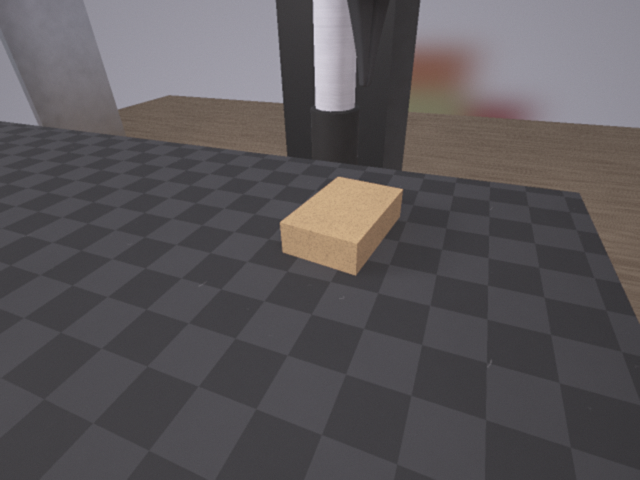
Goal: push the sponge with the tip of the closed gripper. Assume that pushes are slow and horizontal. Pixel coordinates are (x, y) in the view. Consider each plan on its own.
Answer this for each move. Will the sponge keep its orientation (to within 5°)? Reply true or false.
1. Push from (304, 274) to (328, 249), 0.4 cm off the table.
true
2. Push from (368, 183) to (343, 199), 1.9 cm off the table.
false
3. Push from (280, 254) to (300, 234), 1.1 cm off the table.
false
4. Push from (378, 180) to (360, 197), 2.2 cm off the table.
true
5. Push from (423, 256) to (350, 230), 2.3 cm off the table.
false
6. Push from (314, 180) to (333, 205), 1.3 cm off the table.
false
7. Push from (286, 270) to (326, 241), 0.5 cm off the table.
true
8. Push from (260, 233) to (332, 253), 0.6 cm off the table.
false
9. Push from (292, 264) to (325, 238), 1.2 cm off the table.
true
